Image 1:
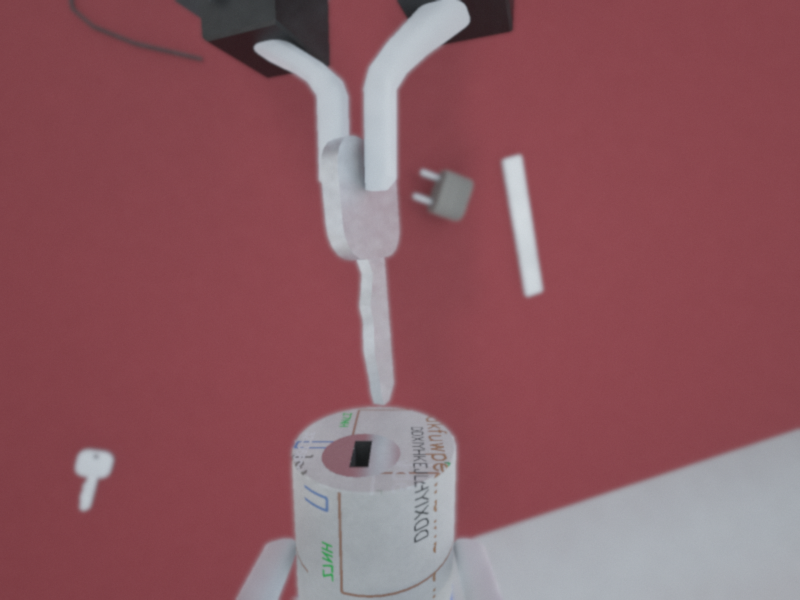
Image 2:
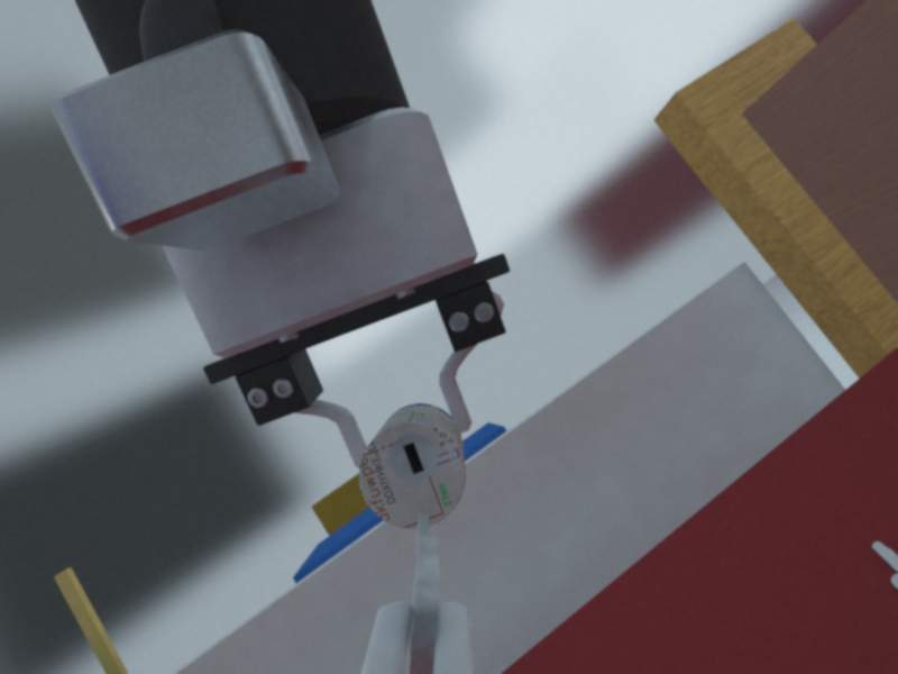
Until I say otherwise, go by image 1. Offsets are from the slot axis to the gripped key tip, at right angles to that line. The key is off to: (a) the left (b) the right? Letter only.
b

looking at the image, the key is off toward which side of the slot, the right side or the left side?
the right side

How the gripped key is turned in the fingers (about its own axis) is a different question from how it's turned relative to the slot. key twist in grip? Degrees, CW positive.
+5°

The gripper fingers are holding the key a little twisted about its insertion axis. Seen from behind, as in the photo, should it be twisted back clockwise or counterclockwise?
Counterclockwise

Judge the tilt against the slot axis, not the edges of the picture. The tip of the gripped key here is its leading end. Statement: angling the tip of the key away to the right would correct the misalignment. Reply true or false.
false

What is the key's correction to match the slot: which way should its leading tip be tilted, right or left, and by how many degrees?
Left, 4 degrees

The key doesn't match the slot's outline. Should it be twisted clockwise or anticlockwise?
anticlockwise

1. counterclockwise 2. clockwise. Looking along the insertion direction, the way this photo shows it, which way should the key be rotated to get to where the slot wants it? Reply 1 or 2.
1

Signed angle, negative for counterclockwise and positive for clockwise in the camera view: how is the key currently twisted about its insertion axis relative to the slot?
26°

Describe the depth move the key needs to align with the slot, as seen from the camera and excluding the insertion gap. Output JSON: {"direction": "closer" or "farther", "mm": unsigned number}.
{"direction": "closer", "mm": 16}
